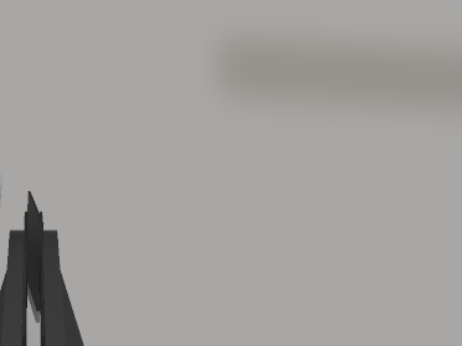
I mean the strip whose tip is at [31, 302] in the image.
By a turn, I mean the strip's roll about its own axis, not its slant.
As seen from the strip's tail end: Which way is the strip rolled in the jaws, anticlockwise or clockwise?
Anticlockwise
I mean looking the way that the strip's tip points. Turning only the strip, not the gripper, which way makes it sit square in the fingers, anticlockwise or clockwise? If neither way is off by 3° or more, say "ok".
Clockwise
